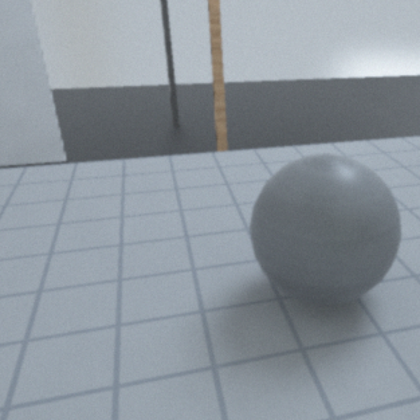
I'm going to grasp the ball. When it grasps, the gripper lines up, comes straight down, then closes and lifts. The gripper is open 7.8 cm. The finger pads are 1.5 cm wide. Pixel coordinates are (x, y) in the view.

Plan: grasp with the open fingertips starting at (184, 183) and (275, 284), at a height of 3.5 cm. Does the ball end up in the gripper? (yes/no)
no
